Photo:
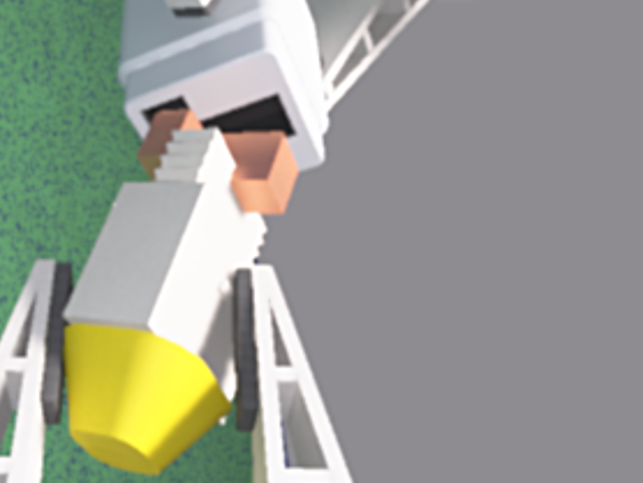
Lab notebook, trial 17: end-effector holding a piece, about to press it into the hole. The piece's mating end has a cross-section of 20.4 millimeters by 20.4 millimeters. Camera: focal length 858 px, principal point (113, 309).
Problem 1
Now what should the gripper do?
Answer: Tilt the piece's back end 19° right and 7° closer to the camera, pivoting on its tip. Twist it 3° counterclockwise, as seen from its back end. Move the piece 1.4 mm left and 2.3 mm farther from the camera. Then guide it straight in.
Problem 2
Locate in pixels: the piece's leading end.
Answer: (234, 150)
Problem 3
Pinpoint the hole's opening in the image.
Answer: (225, 135)
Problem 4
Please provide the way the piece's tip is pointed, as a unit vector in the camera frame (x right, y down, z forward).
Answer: [0.36, -0.83, 0.42]
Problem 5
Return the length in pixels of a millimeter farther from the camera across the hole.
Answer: 4.4
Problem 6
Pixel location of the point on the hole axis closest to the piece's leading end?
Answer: (226, 161)
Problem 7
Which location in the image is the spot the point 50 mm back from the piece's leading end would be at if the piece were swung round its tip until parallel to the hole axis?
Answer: (246, 411)
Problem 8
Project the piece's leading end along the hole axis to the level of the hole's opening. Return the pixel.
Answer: (233, 124)
